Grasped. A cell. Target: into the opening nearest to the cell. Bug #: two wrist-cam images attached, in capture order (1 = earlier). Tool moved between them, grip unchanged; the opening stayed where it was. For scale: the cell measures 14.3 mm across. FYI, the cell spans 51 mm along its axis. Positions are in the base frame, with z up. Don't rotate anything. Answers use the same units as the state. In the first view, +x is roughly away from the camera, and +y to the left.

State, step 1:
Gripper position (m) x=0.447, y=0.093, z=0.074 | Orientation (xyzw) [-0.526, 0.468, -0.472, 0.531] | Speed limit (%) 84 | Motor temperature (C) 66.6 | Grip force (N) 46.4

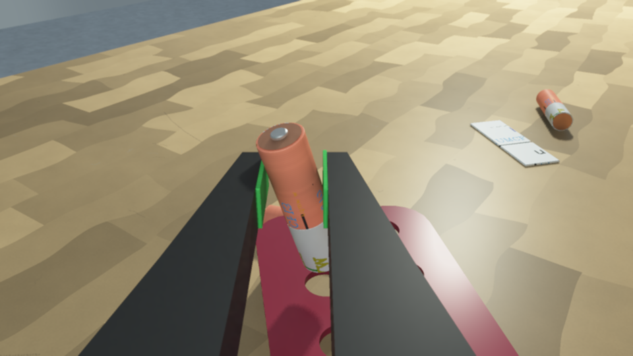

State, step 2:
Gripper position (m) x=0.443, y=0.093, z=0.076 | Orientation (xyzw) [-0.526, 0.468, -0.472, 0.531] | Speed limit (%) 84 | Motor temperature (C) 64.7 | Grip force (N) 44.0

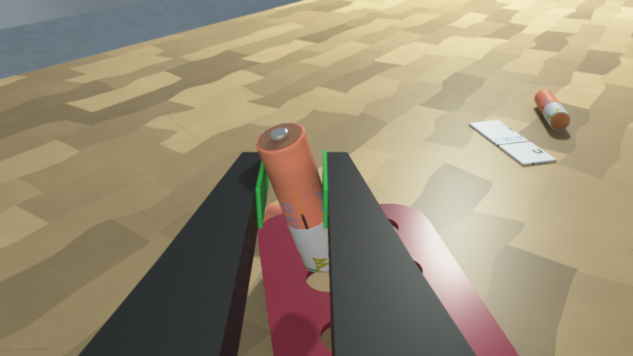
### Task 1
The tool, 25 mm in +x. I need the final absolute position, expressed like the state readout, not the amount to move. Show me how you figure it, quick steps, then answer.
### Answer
Now at x=0.443, y=0.093, z=0.076
Move by x=0.025, y=0.000, z=0.000
x: 0.443 + 0.025 = 0.468
y: 0.093 + 0.000 = 0.093
z: 0.076 + 0.000 = 0.076
Answer: x=0.468, y=0.093, z=0.076
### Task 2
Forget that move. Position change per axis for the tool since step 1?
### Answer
x=-0.004, y=0.000, z=0.002
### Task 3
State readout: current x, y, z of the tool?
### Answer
x=0.443, y=0.093, z=0.076
